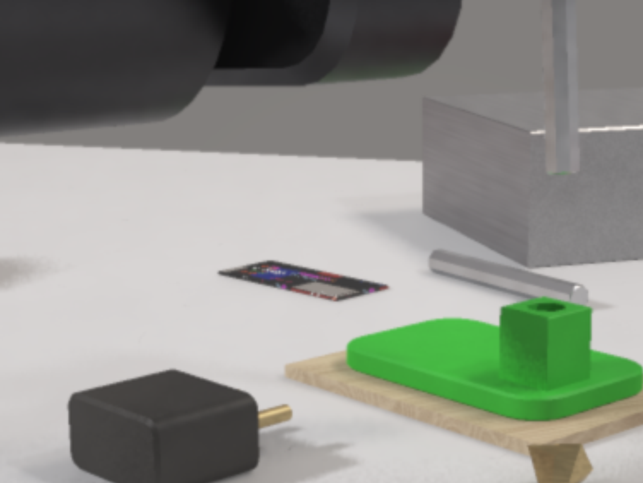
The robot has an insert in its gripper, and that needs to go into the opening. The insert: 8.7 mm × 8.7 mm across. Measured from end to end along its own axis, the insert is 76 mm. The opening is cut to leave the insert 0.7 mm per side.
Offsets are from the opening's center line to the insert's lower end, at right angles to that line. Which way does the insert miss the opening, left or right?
right

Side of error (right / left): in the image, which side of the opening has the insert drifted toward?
Right

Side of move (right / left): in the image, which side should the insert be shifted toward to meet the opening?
Left

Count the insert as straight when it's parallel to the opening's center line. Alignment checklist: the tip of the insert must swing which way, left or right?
left
